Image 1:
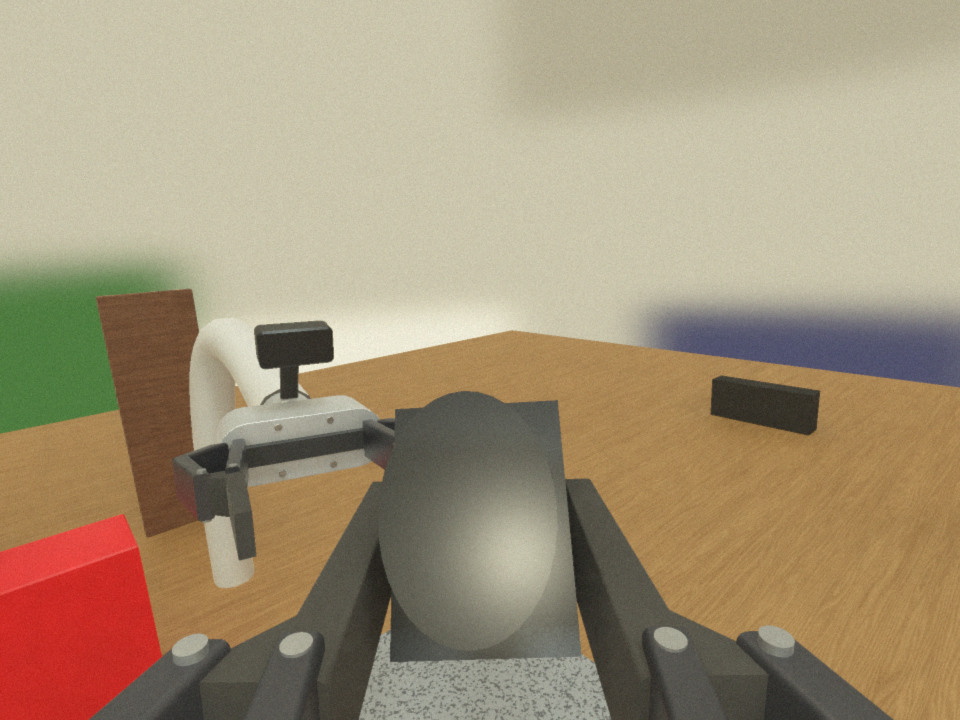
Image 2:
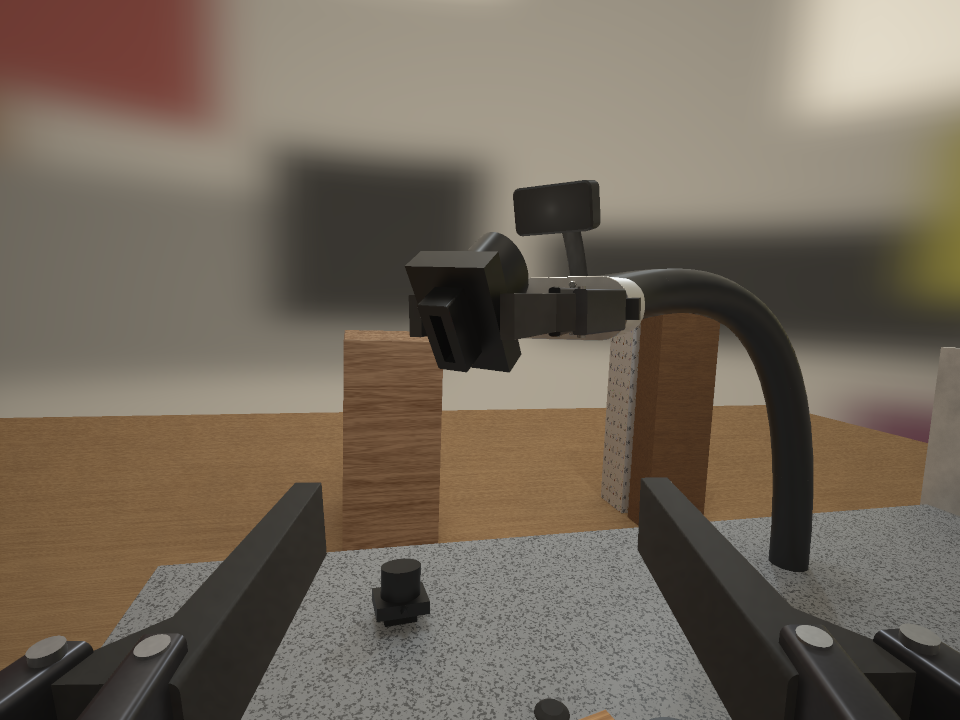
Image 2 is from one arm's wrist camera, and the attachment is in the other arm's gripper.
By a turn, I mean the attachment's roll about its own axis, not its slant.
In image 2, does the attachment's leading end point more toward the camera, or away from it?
Toward

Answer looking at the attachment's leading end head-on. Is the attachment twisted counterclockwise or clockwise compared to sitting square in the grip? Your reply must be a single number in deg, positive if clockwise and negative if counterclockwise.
1

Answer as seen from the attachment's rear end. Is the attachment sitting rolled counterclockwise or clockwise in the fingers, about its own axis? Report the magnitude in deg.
Counterclockwise, 1°
